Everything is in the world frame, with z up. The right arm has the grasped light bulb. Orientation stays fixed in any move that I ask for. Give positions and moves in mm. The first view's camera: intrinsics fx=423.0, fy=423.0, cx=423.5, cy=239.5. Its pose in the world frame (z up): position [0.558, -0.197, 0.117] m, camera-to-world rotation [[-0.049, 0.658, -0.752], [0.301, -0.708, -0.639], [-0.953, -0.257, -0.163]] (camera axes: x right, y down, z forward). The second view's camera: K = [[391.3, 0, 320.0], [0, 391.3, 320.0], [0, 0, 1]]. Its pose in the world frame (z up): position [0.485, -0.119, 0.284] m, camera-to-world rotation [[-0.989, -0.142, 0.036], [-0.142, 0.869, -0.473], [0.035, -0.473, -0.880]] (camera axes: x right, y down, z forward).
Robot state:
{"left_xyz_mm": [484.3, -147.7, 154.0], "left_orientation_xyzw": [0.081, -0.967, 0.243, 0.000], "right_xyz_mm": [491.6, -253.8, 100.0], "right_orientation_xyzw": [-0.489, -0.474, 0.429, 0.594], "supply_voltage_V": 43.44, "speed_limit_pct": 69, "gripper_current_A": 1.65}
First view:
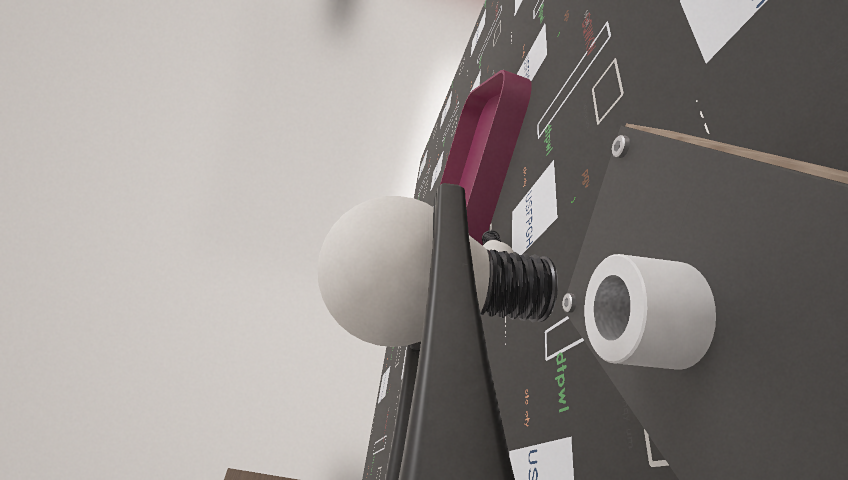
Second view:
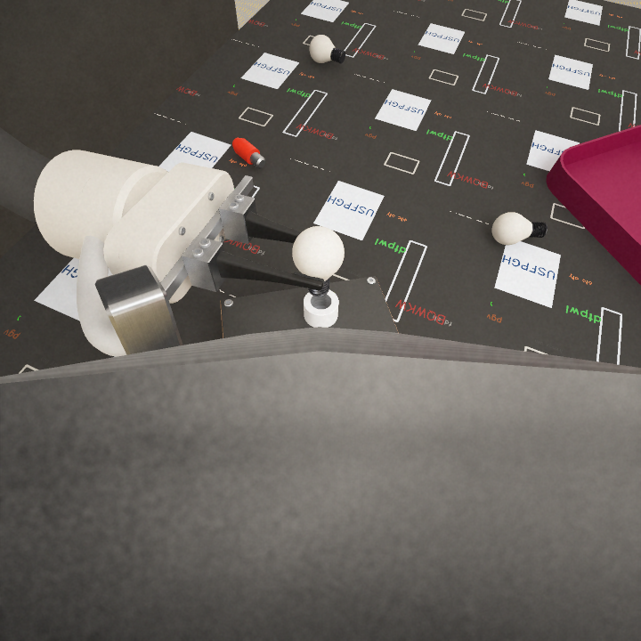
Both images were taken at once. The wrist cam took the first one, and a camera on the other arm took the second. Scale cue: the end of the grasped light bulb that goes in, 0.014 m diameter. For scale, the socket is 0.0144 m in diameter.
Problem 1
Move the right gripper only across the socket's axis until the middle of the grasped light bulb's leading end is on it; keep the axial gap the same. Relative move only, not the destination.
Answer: [-1.1, -4.3, -0.5]
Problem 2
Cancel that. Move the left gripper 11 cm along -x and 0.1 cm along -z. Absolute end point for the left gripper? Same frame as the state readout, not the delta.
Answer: [374.3, -147.7, 153.0]
